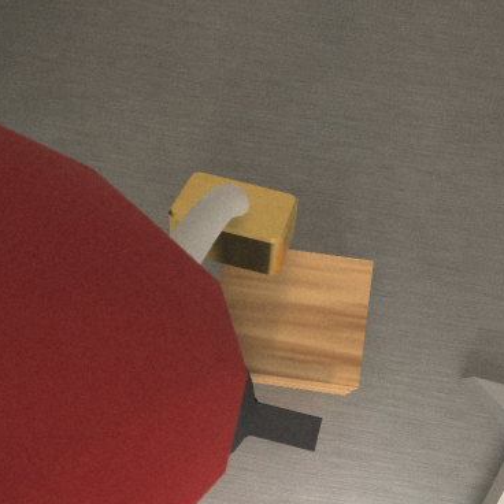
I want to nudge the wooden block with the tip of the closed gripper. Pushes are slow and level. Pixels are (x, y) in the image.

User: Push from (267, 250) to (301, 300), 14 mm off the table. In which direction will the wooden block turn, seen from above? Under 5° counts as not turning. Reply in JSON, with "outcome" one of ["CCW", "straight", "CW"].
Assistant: {"outcome": "CW"}
